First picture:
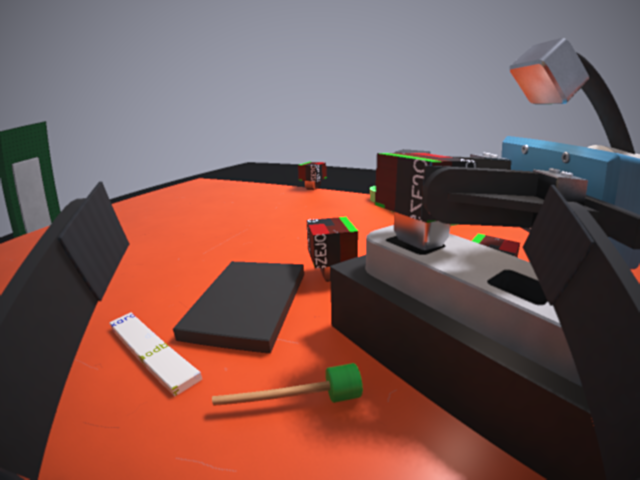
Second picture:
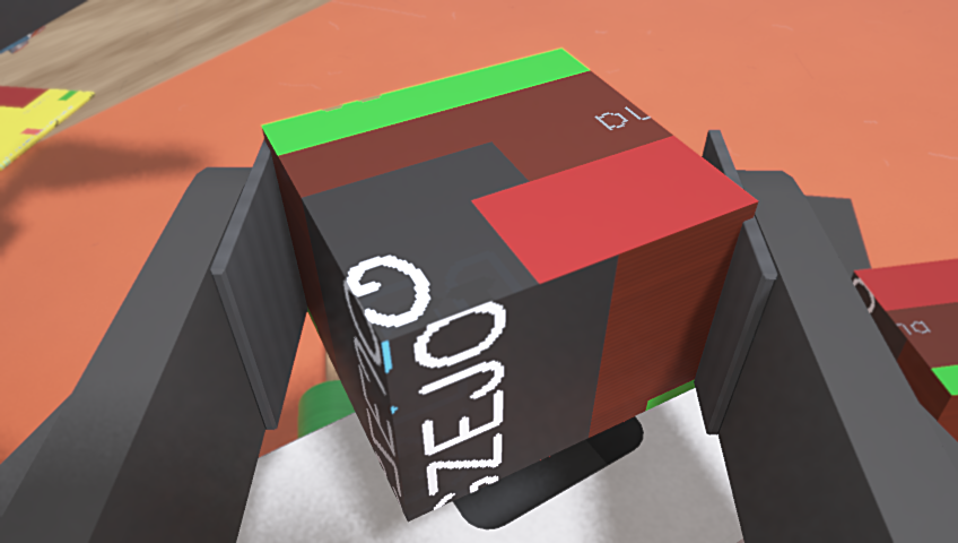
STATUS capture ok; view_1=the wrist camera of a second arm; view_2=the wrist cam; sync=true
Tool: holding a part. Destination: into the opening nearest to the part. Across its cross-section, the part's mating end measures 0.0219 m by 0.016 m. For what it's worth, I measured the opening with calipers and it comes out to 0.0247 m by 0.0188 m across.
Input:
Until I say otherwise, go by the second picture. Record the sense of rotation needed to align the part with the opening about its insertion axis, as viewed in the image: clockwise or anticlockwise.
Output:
anticlockwise

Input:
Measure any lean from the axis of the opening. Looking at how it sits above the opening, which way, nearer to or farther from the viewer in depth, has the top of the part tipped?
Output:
Toward the viewer

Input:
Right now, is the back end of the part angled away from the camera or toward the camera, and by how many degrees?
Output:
Toward the camera, 3 degrees

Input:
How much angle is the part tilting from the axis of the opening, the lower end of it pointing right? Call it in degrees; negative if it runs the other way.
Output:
-2

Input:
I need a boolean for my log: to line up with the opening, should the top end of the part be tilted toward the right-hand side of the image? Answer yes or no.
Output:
no

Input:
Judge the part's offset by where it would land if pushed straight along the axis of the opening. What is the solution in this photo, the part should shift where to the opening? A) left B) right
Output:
B
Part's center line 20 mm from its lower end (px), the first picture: (424, 197)
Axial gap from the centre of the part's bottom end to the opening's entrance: 2 mm
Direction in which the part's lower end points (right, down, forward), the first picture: [-0.01, 0.95, 0.32]
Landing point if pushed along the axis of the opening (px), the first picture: (419, 246)

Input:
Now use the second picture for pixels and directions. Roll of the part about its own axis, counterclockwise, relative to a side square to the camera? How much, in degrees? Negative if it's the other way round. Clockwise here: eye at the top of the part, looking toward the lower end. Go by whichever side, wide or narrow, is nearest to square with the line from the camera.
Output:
28
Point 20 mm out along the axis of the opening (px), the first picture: (417, 200)
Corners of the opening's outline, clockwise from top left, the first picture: (382, 239), (409, 231), (448, 245), (422, 256)
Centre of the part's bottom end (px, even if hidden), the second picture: (490, 424)
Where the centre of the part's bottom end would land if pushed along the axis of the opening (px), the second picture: (491, 435)

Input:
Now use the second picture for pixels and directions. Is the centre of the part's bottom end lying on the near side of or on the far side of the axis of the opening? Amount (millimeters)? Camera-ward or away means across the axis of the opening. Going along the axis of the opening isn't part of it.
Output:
Near side, 1 mm

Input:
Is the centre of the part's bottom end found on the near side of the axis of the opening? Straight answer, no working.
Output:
Yes

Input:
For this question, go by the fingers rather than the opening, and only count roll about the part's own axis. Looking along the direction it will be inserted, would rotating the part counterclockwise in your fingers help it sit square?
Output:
No

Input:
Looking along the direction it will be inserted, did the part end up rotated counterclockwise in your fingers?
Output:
Yes
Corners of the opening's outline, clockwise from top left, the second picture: (400, 421), (562, 342), (655, 437), (478, 541)
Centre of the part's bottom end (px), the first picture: (420, 241)
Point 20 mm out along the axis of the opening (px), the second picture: (525, 310)
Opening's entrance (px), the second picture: (525, 429)
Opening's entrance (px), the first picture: (415, 242)

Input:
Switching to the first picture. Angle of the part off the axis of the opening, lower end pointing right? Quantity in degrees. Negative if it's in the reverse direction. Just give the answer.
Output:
-2

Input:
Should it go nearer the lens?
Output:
No

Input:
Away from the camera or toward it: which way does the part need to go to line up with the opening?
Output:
away

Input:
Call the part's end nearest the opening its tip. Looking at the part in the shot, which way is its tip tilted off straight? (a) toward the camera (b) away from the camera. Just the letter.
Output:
a

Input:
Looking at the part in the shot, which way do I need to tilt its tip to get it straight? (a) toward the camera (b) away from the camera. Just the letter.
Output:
b
